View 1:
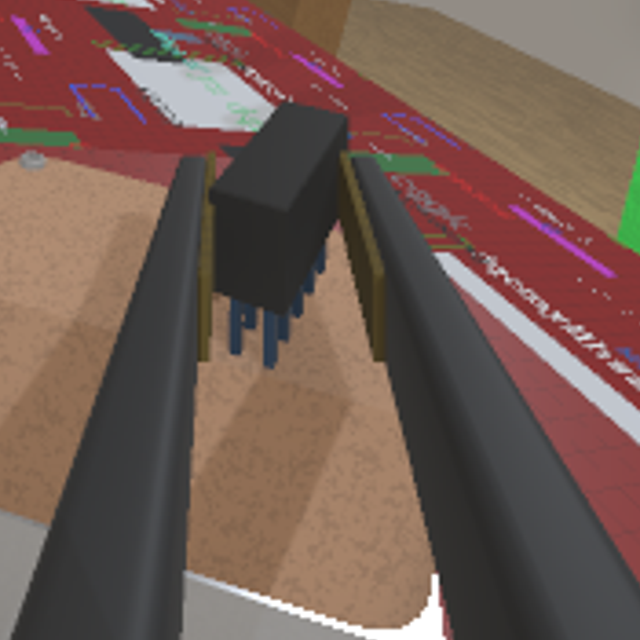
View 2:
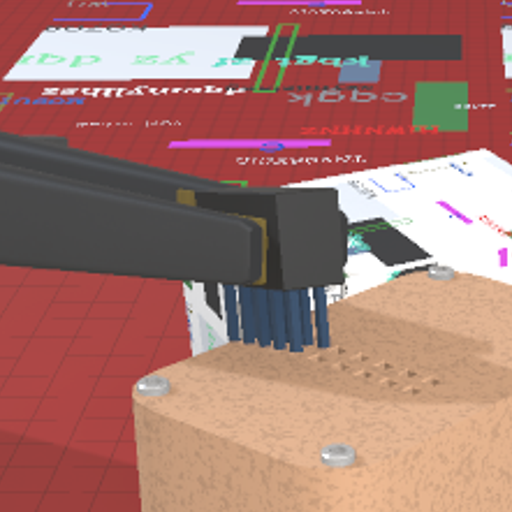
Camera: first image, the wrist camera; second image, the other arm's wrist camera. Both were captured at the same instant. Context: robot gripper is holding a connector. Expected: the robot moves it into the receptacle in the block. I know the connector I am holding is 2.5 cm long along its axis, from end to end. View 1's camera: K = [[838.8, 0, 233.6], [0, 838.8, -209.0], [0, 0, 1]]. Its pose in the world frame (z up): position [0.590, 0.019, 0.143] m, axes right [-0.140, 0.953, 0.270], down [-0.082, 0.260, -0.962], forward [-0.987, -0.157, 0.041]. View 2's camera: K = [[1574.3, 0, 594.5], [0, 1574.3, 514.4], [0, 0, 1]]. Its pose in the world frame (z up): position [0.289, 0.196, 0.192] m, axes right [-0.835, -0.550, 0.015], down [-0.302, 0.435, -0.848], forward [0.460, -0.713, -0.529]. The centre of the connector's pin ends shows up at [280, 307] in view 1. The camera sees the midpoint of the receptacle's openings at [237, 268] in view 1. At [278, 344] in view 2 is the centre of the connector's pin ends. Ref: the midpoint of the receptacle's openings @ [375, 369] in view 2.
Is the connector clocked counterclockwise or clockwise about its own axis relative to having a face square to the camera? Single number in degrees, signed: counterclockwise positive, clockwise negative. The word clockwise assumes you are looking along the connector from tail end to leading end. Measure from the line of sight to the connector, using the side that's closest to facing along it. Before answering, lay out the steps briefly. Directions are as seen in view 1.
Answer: Across its leading end, its midline runs from [260, 300] to [301, 315]
Square to the camera, that would run from [258, 306] to [303, 309]
So it's rolled about 21° clockwise
Answer: -21

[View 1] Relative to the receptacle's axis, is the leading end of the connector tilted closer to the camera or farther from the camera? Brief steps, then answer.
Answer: If it were straight, the connector would be seen about 63° from end-on
It's seen about 51° from end-on
Its tail end leans 63 - 51 = 12° closer to the camera, so its leading end points farther from the camera
Answer: farther

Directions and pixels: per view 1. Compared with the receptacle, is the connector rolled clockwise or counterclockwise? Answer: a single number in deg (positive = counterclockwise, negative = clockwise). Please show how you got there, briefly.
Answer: Across its leading end, its midline runs from [260, 300] to [301, 315]
Matched to the receptacle, that would run from [258, 304] to [303, 310]
So it's rolled about 16° clockwise
Answer: -16

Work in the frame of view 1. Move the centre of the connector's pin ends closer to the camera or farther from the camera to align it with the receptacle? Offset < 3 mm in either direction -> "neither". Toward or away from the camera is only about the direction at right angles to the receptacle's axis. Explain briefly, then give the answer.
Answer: View 1: leading end at [280, 307], receptacle at [237, 268]
View 2: leading end at [278, 344], receptacle at [375, 369]
Let g be the gap along the axis, d the offset away from view 1's camera, and s the offset to the right in view 1
s ≈ 7.6 mm
In view 1 it looks -3.7 mm out along the axis: 0.9 g + 0.44 d - 0.01 s = -3.7
In view 2 it looks -15.9 mm across the axis (right is positive): 0.77 d - 0.63 s = -15.9
Solving: g = 3.0 mm, d = -14.4 mm
Answer: farther

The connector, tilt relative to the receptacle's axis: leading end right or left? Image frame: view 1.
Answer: right

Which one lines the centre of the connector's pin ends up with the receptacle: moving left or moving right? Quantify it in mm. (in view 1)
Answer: left, 7.6 mm

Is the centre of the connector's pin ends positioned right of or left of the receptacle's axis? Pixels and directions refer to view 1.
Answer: right

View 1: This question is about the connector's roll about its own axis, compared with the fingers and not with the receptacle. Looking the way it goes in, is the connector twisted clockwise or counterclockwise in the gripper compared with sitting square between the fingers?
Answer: It's twisted clockwise in the gripper.

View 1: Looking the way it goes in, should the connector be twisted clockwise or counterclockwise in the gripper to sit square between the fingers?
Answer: It should be twisted counterclockwise in the gripper.
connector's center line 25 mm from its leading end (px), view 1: [285, 149]
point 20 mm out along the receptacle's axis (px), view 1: [260, 146]
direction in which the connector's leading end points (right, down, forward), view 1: [-0.02, 0.99, 0.13]
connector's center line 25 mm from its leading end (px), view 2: [264, 190]
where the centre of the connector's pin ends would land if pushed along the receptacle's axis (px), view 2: [278, 361]
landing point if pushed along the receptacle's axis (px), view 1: [277, 328]

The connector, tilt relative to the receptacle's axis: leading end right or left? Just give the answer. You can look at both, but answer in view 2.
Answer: right

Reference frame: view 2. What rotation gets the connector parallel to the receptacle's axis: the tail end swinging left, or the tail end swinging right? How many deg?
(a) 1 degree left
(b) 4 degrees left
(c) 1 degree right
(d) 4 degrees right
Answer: d

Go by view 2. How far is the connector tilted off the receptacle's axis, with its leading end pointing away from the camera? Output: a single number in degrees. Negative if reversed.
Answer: -14

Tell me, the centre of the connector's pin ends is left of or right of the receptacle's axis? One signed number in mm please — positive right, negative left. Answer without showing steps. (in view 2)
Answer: -15.8

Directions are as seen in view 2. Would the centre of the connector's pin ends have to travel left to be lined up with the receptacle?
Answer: no
